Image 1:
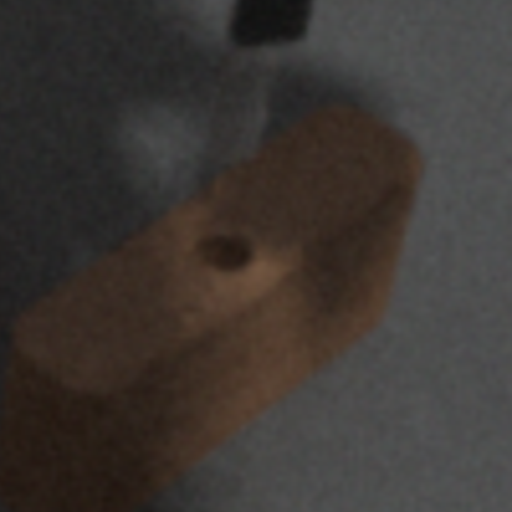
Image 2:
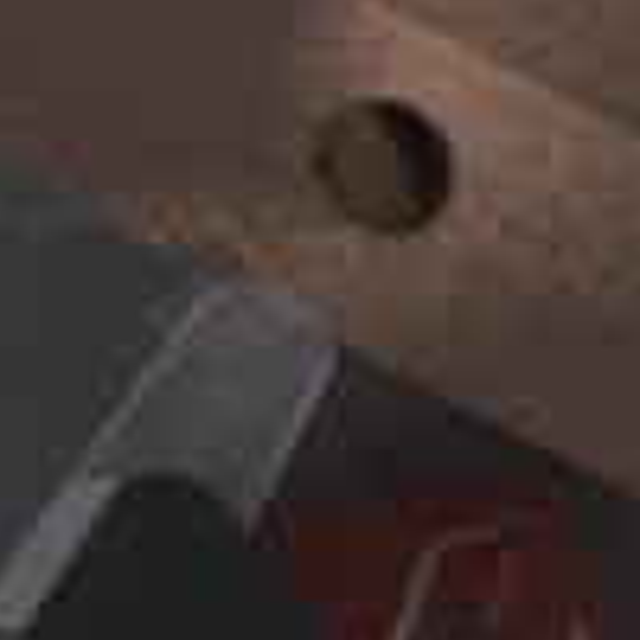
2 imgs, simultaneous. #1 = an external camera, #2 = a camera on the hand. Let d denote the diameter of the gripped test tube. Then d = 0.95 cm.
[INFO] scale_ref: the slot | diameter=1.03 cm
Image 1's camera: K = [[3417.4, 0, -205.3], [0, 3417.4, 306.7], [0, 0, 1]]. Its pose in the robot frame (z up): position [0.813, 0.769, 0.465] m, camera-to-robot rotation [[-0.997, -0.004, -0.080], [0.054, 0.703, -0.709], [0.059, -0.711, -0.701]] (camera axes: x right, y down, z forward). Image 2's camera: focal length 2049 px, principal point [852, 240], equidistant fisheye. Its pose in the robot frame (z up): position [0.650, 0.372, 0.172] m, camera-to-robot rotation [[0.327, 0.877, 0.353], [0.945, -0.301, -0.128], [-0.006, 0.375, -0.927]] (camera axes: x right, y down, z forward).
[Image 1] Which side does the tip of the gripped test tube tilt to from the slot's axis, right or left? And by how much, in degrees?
0.0°

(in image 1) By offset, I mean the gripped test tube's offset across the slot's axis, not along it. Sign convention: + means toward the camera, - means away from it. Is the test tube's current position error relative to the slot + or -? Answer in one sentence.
The error is -.

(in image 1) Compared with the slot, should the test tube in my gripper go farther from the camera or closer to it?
It should go closer to the camera.

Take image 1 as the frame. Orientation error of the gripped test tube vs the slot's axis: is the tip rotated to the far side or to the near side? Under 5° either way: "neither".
neither

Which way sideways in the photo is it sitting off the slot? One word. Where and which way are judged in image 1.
left

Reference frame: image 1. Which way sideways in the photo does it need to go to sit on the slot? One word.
right
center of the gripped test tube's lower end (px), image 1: [229, 148]
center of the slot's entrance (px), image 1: [225, 250]
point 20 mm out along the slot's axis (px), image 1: [241, 169]
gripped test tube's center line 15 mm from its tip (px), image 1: [242, 85]
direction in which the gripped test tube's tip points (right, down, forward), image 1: [-0.06, 0.71, 0.70]
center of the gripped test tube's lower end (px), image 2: [261, 340]
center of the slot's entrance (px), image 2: [379, 172]
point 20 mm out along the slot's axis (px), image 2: [308, 285]
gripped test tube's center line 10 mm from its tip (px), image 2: [216, 413]
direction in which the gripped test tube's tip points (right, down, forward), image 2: [0.01, -0.38, 0.93]
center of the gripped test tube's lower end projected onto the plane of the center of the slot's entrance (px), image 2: [342, 212]
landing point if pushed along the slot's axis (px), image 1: [211, 236]

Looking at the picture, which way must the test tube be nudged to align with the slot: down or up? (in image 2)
Up

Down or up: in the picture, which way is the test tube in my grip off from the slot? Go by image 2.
down
